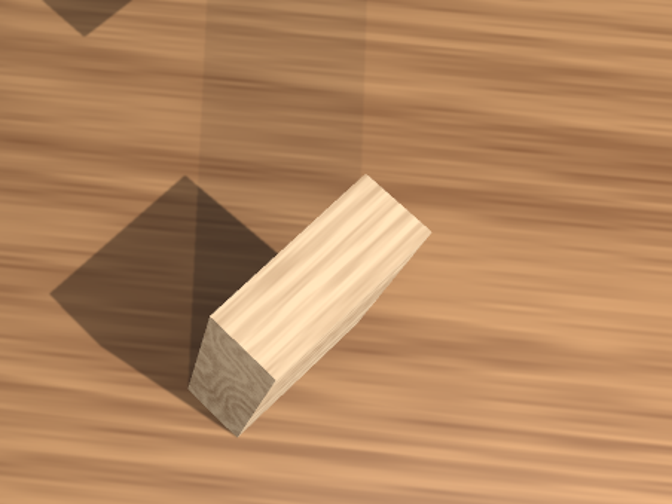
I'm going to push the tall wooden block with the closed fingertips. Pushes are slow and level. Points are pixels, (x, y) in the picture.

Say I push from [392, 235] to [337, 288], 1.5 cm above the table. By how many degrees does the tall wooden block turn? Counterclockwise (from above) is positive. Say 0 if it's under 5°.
0
